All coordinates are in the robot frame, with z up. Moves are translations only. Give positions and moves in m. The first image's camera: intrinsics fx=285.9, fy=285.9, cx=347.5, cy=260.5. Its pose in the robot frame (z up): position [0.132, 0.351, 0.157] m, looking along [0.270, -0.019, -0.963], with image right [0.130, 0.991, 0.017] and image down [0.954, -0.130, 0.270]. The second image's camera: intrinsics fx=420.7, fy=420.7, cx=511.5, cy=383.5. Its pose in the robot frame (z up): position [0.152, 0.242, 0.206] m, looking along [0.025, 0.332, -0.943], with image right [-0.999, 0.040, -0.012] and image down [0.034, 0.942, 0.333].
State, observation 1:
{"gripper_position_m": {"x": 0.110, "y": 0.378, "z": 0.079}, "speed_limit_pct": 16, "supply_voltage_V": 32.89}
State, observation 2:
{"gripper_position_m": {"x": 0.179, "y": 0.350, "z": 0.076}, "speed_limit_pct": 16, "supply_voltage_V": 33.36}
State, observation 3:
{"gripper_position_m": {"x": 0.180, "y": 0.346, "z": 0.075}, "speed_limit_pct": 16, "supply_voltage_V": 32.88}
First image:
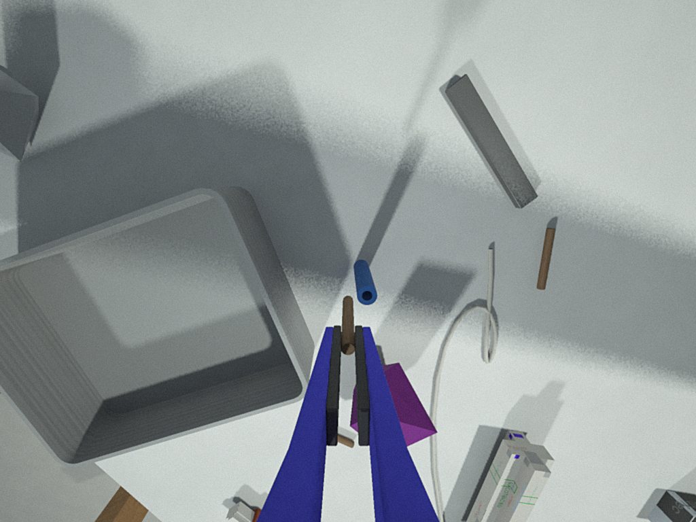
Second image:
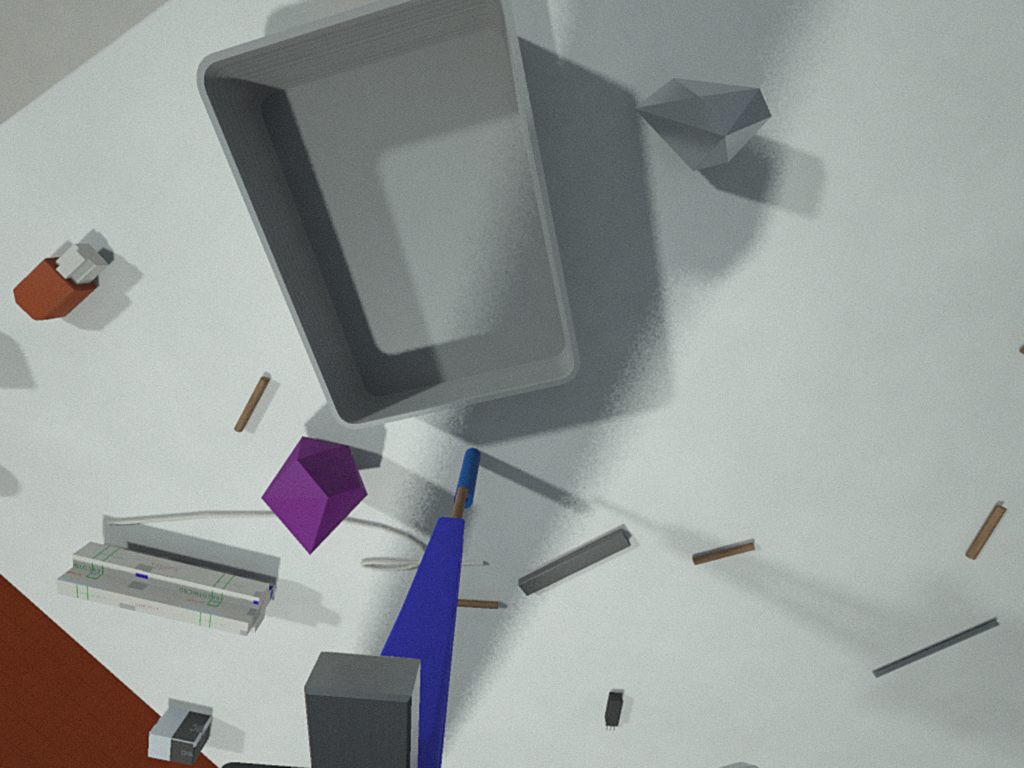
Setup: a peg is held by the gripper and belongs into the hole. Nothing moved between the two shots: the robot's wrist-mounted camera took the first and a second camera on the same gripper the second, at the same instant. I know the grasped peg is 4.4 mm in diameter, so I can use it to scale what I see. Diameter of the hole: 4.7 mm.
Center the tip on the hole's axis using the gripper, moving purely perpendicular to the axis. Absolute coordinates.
{"x": 0.181, "y": 0.354, "z": 0.075}

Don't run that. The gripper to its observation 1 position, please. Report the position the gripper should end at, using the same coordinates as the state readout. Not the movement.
{"x": 0.110, "y": 0.378, "z": 0.079}
